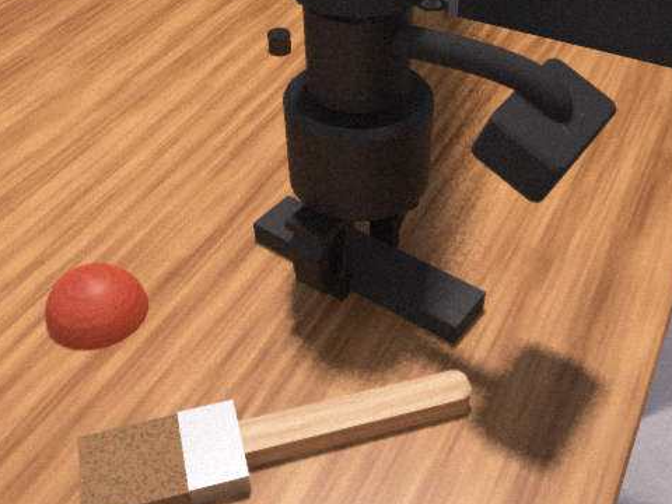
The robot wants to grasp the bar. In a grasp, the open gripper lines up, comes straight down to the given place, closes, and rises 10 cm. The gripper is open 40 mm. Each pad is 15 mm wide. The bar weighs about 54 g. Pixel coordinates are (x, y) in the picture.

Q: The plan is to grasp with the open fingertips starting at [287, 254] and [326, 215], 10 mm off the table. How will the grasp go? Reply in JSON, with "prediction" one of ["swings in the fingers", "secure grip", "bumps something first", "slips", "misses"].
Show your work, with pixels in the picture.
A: Way in: clear.
The fingers overlap it by 4 mm from their tips.
Width at the pads: 31 mm
Once gripped, the pads press on it head-on.
Weight: about 54 g
Center of mass: [365, 264], 41 mm horizontally from the middle of where it's gripped
The pads can hold that.
Answer: {"prediction": "secure grip"}
